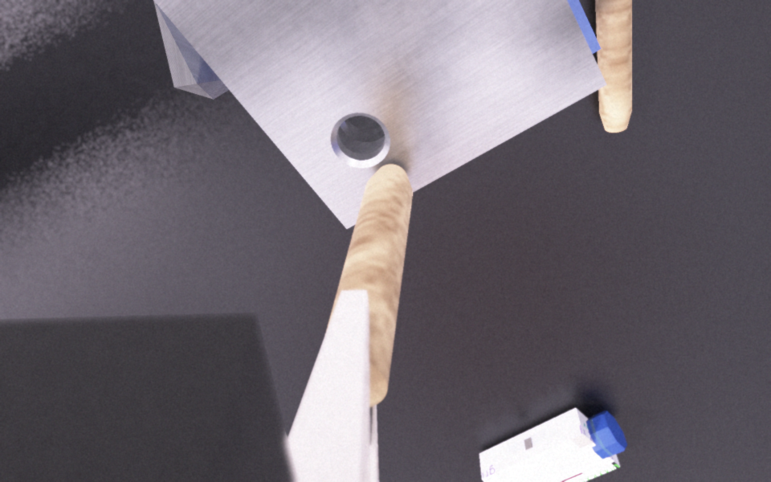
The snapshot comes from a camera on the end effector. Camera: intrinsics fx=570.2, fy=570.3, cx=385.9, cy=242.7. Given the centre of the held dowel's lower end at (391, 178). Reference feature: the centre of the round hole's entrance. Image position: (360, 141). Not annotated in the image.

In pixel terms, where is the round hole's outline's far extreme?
(357, 162)
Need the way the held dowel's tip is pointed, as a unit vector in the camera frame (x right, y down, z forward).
[0.10, -0.57, 0.81]
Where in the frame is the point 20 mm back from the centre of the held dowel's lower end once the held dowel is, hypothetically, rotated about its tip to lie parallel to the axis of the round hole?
(388, 219)
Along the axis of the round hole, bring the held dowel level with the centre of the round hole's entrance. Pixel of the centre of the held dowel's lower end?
(391, 175)
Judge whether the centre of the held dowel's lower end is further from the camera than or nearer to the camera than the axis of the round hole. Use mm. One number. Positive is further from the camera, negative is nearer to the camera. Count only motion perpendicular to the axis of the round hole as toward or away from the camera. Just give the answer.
8.8
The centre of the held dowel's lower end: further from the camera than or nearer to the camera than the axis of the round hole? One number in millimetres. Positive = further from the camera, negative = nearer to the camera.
8.8
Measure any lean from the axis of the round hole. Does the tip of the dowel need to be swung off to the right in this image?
No.
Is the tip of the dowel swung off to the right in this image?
Yes.
